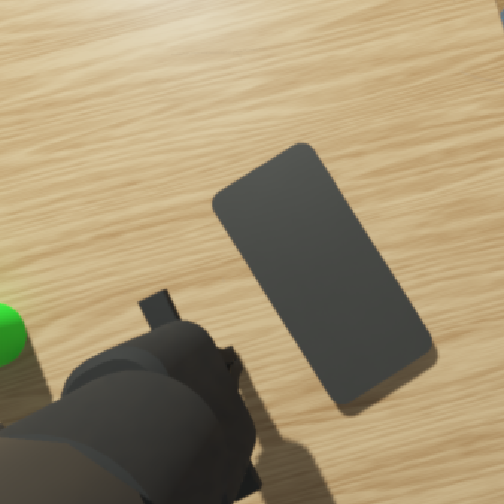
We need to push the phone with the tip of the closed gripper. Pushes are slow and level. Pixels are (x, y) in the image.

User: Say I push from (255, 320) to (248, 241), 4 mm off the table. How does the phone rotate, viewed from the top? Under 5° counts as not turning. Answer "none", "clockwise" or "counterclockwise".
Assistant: clockwise

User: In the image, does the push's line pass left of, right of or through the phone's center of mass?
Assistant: Left of it

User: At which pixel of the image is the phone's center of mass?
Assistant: (321, 271)
